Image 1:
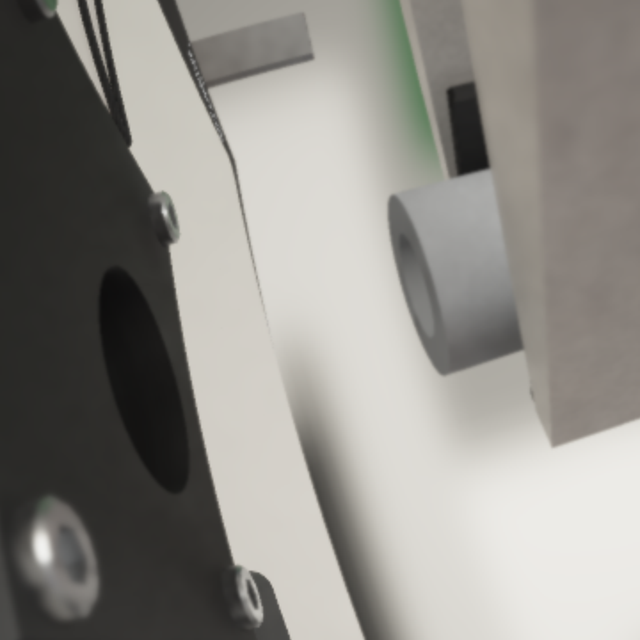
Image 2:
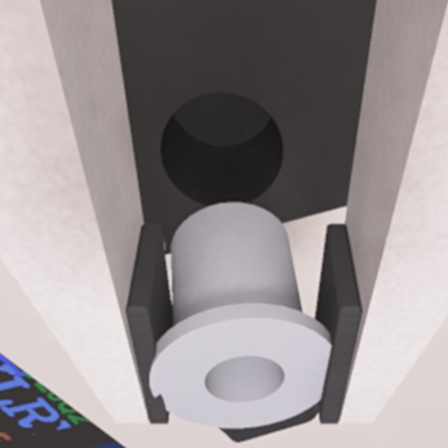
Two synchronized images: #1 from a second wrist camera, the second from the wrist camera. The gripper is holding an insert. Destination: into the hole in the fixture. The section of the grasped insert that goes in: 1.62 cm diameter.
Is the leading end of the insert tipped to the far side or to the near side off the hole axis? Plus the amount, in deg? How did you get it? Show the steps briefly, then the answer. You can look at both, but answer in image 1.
If it were straight, the insert would be seen about 95° from end-on
It's seen about 100° from end-on
Its rear end leans 100 - 95 = 5° to the far side, so its leading end points to the near side
Answer: 5° to the near side
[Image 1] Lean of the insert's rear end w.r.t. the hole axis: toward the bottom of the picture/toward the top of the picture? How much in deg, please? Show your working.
Leading end at (415,285)
10 mm back along its center line: (522,254)
If it were straight, that would be at (525,255)
The difference has a component of 1.5 px toward the top of the picture
At about 11.25 px/mm, that's 1.5 / 11.25 = 0.1 mm
Its rear end leans asin(0.1 / 10) = 1° that way, so its leading end points toward the bottom of the picture
Answer: 1° up
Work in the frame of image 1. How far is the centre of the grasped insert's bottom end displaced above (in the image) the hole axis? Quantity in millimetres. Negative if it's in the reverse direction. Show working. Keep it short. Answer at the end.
Leading end at (415,285), hole at (146,379)
Gap along the axis ≈ 24.8 mm
Pushed straight in, it lands at (144,366)
Its miss has a component of 13.3 px toward the top of the picture
Scale that way ≈ 11.78 px/mm
Offset = 13.3 / 11.78 = 1.1 mm
Answer: 1.1
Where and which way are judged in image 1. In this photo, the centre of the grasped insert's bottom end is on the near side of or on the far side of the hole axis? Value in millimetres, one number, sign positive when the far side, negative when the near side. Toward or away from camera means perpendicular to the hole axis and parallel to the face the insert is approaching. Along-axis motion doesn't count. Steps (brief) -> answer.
Image 1: leading end at (415,285), hole at (146,379)
Image 2: leading end at (230,251), hole at (222,154)
Let g be the gap along the axis, d the offset away from image 1's camera, and s the offset downward in image 1
s ≈ -1.1 mm
In image 1 it looks 24.0 mm out along the axis: 0.96 g + 0.28 d = 24.0
In image 2 it looks 1.2 mm across the axis (right is positive): 0.69 d - 0.72 s = 1.2
Solving: g = 24.8 mm, d = 0.6 mm
Answer: 0.6
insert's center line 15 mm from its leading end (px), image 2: (239,336)
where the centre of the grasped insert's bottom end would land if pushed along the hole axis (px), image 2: (229,152)
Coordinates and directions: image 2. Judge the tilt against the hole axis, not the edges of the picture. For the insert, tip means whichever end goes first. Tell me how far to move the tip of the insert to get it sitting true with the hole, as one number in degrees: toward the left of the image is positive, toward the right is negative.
-4°
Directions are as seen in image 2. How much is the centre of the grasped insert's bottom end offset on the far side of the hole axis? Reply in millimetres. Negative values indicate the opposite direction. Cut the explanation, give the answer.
-0.4
